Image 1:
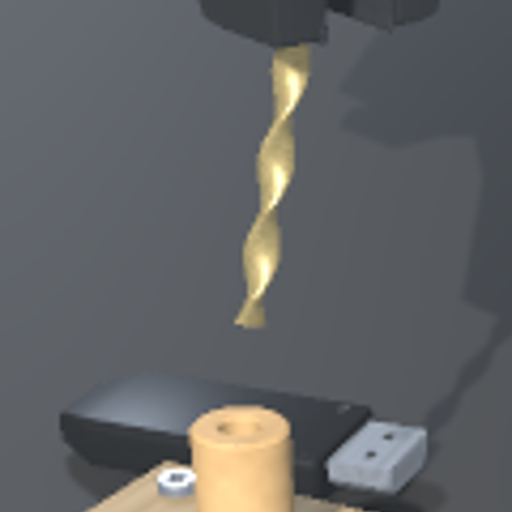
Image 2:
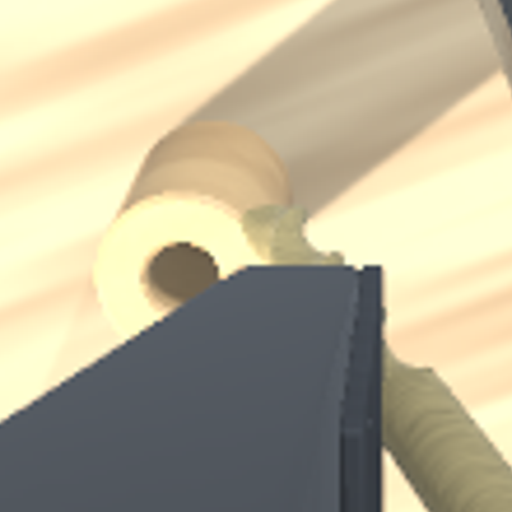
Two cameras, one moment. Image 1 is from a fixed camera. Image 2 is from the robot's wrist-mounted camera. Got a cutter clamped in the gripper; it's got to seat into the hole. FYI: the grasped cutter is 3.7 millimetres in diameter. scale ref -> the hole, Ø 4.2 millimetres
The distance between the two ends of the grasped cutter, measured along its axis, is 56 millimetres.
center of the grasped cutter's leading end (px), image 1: (250, 324)
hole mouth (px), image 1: (240, 425)
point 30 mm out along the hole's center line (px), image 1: (220, 132)
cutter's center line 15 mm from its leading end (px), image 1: (273, 178)
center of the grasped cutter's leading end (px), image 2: (272, 219)
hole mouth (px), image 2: (183, 279)
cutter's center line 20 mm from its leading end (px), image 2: (353, 330)
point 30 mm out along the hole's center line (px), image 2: (111, 472)
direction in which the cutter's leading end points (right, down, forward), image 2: [-0.27, -0.24, 0.93]
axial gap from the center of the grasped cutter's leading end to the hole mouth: 7.6 mm
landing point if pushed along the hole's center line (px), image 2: (283, 183)
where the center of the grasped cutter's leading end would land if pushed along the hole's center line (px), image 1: (254, 393)
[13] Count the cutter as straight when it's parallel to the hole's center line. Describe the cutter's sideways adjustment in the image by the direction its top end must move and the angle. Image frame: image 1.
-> Left, 12°
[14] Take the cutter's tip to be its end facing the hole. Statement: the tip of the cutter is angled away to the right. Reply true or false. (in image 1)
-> false
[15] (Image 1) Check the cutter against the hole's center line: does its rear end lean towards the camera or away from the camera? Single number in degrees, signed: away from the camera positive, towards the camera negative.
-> 9
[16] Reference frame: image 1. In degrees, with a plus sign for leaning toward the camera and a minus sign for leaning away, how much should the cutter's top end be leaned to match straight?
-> +9°
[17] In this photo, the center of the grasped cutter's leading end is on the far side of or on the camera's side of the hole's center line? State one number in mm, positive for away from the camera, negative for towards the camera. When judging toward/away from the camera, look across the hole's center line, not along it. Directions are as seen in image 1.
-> 8.0
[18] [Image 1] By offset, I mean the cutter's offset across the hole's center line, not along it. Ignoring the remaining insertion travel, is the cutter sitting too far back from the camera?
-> Yes.
